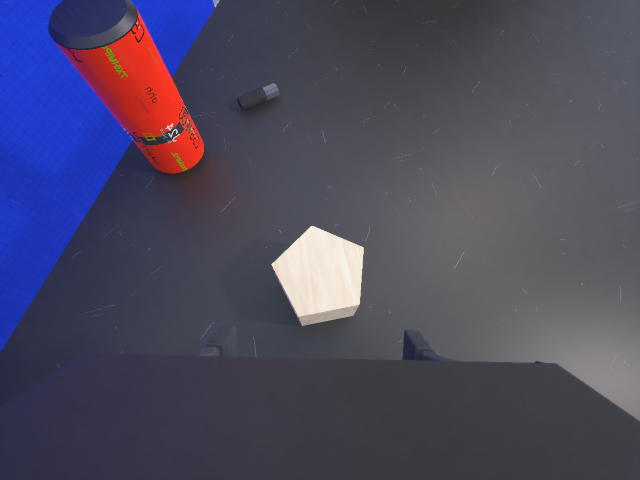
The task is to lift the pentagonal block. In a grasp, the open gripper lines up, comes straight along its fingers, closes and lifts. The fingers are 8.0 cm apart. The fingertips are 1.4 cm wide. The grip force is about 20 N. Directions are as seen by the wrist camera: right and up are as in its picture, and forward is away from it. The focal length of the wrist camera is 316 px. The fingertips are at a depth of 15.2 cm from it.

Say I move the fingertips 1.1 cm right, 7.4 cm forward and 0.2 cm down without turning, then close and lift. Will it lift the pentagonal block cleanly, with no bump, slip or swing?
No

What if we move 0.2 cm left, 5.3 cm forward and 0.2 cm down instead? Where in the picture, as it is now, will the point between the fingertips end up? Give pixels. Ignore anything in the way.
(316, 320)

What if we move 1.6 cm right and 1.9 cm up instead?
(352, 305)

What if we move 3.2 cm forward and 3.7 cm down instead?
(319, 389)

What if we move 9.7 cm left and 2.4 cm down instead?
(118, 393)

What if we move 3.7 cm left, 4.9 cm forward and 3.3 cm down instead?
(262, 370)

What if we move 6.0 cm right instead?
(444, 344)

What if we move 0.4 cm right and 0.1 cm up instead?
(328, 343)

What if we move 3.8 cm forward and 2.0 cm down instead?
(319, 357)
